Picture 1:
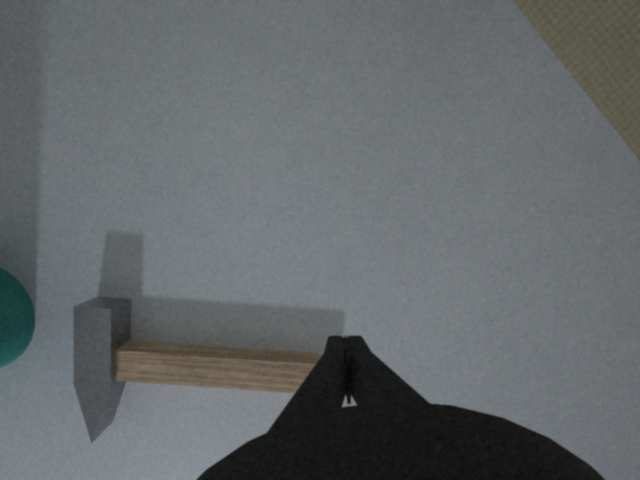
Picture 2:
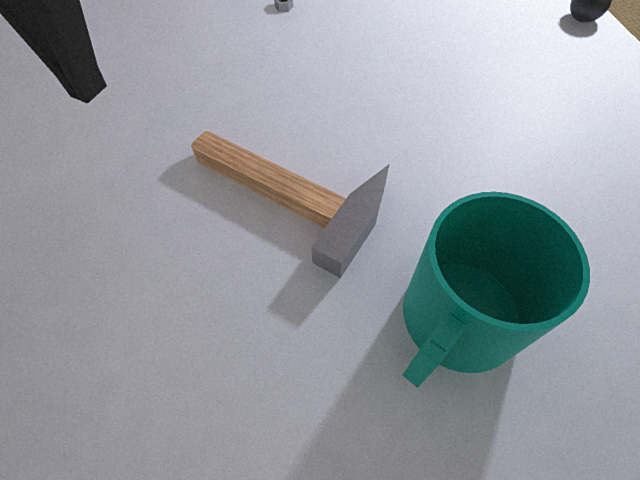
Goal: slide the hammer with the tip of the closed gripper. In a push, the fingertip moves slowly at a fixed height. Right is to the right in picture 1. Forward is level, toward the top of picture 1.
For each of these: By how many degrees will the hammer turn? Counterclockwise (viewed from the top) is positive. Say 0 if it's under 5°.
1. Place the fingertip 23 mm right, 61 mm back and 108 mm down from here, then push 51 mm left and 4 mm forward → 0
